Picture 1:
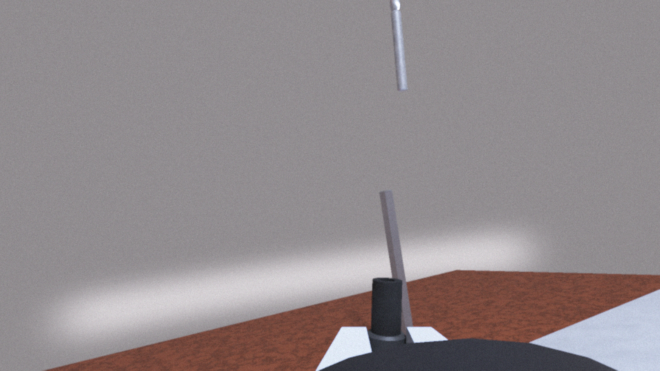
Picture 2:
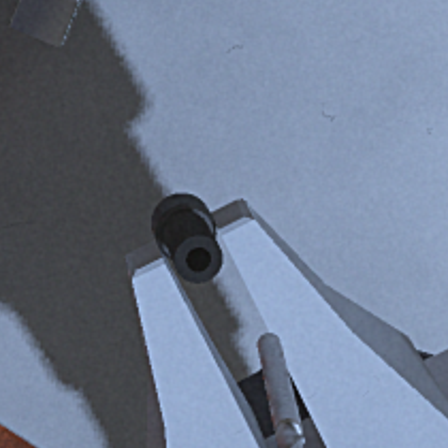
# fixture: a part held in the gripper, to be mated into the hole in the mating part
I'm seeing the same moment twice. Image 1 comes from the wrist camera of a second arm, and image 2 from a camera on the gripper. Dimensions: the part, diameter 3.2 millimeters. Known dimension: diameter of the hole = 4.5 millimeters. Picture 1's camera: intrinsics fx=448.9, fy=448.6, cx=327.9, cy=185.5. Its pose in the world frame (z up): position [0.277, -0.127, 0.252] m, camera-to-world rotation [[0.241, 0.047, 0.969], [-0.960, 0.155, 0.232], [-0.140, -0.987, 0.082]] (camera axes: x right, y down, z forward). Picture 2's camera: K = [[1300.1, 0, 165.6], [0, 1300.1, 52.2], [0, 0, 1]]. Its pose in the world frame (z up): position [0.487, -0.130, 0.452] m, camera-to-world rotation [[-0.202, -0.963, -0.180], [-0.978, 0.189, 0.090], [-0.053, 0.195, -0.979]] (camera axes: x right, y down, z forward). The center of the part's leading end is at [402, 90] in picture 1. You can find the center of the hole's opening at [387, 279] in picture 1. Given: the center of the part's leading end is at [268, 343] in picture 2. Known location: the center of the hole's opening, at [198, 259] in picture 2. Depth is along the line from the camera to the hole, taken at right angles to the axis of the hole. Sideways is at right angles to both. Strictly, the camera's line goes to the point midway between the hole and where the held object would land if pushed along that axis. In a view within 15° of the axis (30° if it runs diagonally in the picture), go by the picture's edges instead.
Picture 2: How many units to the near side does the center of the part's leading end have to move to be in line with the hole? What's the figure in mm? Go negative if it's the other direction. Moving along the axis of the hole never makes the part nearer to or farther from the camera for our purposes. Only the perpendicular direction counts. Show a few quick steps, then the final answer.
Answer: Picture 2: leading end at [268, 343], hole at [198, 259]
Picture 1: leading end at [402, 90], hole at [387, 279]
Let g be the gap along the axis, d the offset away from picture 2's camera, and s the offset to the right in picture 2
s ≈ 3.9 mm
In picture 2 it looks 13.8 mm out along the axis: 0.34 g + 0.94 d - 0.02 s = 13.8
In picture 1 it looks 58.1 mm out along the axis: 0.99 g - 0.16 d + 0.02 s = 58.1
Solving: g = 57.6 mm, d = -6.1 mm
So: -6.1
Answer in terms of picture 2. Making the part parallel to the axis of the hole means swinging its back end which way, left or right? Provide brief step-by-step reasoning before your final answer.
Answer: Leading end at [268, 343]
20 mm back along its center line: [284, 411]
If it were straight, that would be at [302, 407]
The difference has a component of 18.4 px left
At about 8.52 px/mm, that's 18.4 / 8.52 = 2.2 mm
Its back end leans asin(2.2 / 20) = 6° that way, so its leading end points right
So: Right
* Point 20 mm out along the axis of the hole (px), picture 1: [389, 211]
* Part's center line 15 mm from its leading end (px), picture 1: [398, 43]
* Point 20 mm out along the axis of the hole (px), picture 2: [216, 298]
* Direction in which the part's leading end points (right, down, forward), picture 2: [-0.01, -0.18, 0.98]
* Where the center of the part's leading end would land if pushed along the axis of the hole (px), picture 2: [203, 219]
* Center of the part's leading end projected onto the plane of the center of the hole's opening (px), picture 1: [397, 276]
